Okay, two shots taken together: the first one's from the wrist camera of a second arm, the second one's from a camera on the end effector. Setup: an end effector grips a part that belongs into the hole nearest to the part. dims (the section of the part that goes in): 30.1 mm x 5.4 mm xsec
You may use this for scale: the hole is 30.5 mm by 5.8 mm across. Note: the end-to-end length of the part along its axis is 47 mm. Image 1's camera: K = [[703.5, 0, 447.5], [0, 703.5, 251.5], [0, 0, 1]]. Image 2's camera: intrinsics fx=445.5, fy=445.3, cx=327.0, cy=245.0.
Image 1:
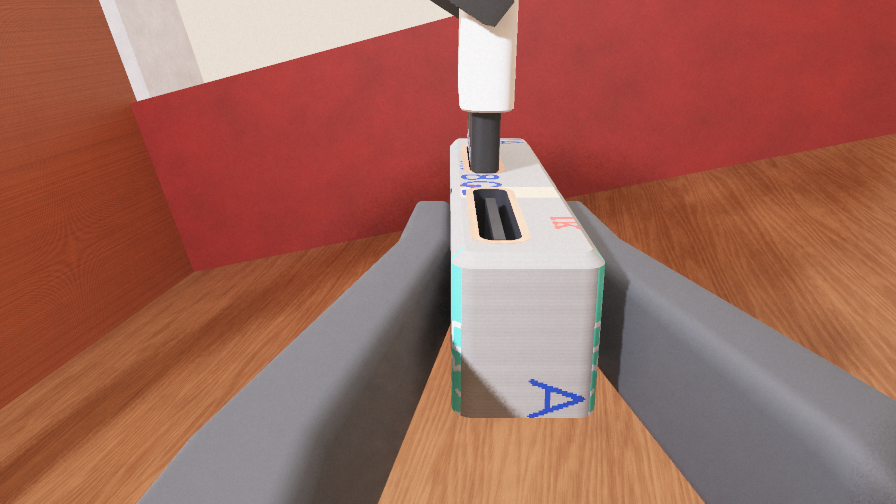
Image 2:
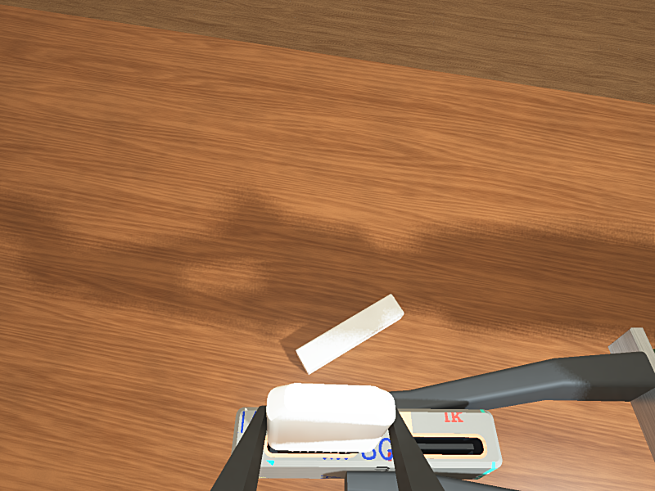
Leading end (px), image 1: (481, 154)
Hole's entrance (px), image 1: (481, 157)
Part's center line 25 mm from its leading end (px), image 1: (485, 30)
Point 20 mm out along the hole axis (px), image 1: (482, 60)
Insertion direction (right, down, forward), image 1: [0.00, 0.95, 0.31]
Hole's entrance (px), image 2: (311, 444)
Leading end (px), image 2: (319, 444)
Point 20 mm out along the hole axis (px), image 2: (311, 428)
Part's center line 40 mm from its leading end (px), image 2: (331, 406)
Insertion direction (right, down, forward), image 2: [-0.04, 0.60, 0.80]
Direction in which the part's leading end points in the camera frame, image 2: [-0.10, 0.61, 0.79]
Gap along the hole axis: 0.11 cm
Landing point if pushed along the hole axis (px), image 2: (319, 444)
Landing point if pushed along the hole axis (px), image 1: (481, 159)
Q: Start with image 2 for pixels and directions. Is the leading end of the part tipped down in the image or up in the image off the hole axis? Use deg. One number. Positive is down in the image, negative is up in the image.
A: 1
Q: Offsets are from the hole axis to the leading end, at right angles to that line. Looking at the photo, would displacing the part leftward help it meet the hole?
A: Yes
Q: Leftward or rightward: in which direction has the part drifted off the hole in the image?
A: Rightward
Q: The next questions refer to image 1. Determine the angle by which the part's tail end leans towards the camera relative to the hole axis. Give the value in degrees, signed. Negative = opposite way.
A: 4
